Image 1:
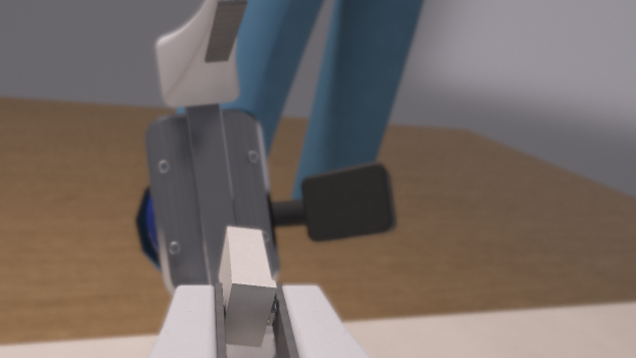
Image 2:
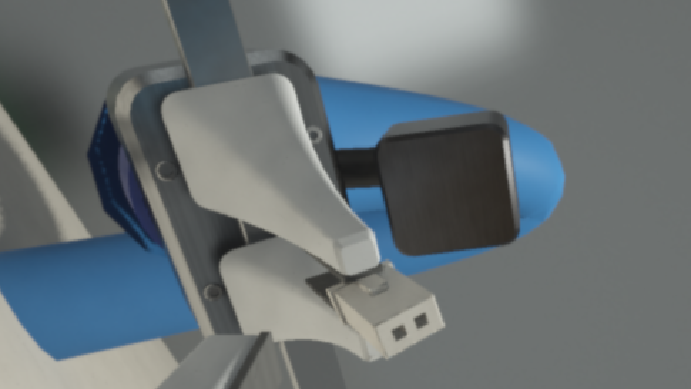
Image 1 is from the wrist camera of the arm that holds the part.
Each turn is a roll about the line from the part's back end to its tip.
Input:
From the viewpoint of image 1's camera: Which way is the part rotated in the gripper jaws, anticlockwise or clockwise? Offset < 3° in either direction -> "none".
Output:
clockwise
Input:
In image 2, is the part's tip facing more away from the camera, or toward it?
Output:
toward
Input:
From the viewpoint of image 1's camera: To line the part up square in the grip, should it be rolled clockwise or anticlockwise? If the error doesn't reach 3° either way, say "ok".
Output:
anticlockwise
